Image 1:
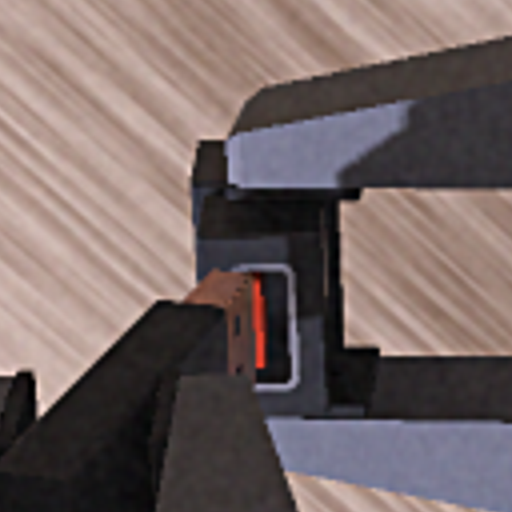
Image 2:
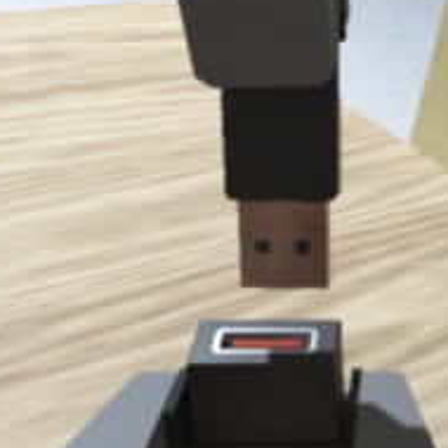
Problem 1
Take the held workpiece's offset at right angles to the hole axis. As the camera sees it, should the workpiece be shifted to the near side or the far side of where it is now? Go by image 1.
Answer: the far side
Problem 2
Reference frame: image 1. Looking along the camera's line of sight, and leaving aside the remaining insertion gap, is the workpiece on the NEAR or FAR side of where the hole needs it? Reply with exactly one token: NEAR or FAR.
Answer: NEAR
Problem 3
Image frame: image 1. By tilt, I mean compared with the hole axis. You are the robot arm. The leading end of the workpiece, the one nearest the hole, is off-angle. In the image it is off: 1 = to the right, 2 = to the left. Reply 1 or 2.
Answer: 1
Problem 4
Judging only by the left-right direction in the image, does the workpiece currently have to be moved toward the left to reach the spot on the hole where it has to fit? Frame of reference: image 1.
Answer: No
